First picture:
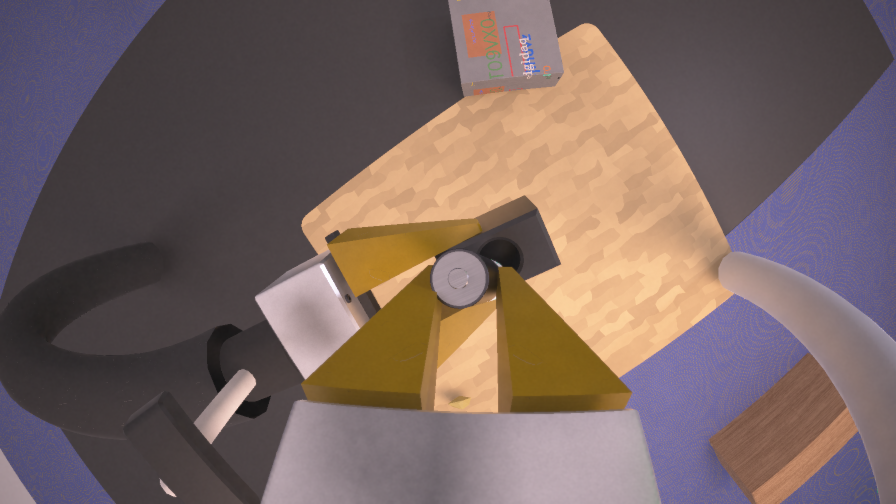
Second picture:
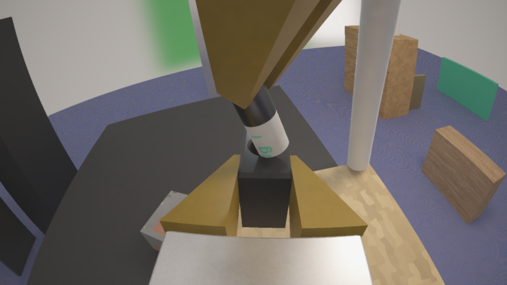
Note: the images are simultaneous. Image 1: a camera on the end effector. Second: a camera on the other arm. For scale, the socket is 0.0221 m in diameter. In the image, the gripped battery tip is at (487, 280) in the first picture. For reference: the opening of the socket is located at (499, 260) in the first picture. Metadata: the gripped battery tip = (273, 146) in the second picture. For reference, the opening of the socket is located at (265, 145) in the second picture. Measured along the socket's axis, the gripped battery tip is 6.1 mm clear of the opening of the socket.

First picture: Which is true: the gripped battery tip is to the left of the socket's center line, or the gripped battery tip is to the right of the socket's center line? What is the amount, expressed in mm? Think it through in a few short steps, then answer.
Tip at (487, 280), socket at (499, 260)
Gap along the axis ≈ 6.1 mm
Pushed straight in, it lands at (487, 276)
Its miss has a component of 15.0 px to the left
Scale that way ≈ 1.91 px/mm
Offset = 15.0 / 1.91 = 7.9 mm
=> left, 7.9 mm
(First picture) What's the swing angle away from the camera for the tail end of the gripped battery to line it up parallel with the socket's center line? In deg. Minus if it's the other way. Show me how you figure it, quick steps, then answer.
Tip at (487, 280)
50 mm back along its center line: (469, 279)
If it were straight, that would be at (491, 320)
The difference has a component of 41.2 px nearer to the camera
At about 2.36 px/mm, that's 41.2 / 2.36 = 17.5 mm
Its tail end leans asin(17.5 / 50) = 20° that way, so its tip points further from the camera
=> 20
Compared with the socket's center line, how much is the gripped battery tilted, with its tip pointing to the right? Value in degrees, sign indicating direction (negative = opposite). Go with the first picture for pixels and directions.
7
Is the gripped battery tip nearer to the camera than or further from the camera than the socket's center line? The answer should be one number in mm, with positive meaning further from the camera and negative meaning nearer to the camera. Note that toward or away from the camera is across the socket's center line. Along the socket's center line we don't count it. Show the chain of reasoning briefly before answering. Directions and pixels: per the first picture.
The first picture: tip at (487, 280), socket at (499, 260)
The second picture: tip at (273, 146), socket at (265, 145)
Let g be the gap along the axis, d the offset away from the first picture's camera, and s the offset to the right in the first picture
s ≈ -7.8 mm
In the first picture it looks 8.4 mm out along the axis: 0.28 g + 0.96 d + 0.06 s = 8.4
In the second picture it looks -0.8 mm out along the axis: 0.8 g - 0.16 d + 0.58 s = -0.8
Solving: g = 6.1 mm, d = 7.4 mm
=> 7.4
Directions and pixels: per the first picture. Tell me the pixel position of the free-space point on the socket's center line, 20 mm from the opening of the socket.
(502, 272)
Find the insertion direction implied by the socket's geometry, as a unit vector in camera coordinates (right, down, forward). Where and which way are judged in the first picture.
[0.05, -0.28, 0.96]
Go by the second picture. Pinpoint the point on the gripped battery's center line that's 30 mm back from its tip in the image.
(255, 108)
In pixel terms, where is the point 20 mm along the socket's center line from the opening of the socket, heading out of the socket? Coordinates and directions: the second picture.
(265, 120)
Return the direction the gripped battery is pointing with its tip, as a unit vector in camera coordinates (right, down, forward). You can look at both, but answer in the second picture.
[0.38, 0.73, 0.57]
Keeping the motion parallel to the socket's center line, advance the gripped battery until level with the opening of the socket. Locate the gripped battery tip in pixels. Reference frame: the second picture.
(273, 153)
